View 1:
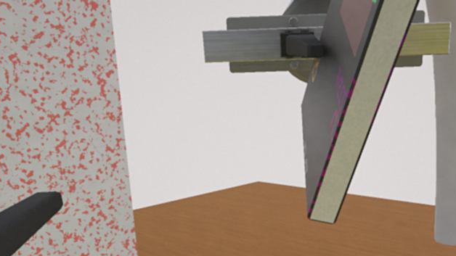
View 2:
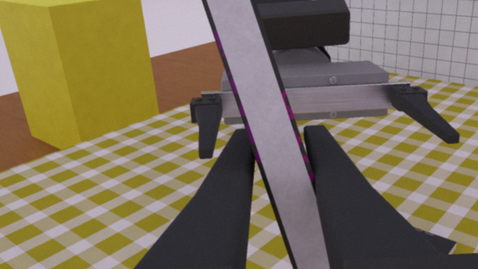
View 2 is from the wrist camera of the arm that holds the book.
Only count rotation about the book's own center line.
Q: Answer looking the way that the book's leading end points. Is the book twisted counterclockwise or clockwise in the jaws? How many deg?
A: 16° counterclockwise

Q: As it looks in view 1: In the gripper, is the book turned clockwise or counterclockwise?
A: Clockwise

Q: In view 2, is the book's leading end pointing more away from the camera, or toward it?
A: Away

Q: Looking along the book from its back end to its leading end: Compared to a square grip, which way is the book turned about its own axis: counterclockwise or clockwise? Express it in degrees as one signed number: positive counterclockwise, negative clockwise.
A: +16

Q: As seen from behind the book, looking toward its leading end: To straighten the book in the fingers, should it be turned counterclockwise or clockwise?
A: Clockwise
